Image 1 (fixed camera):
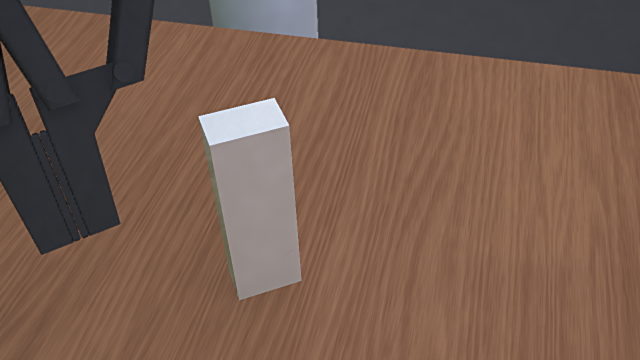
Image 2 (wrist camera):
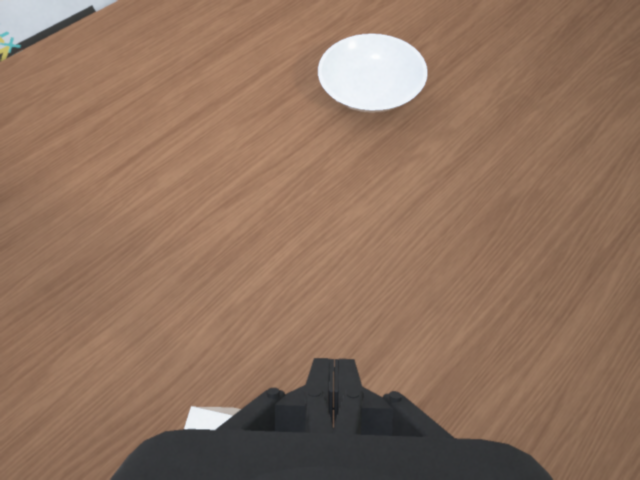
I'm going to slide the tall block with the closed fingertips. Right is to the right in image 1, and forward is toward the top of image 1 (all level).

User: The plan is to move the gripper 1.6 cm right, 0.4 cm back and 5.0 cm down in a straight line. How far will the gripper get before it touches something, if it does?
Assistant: About 3.8 cm
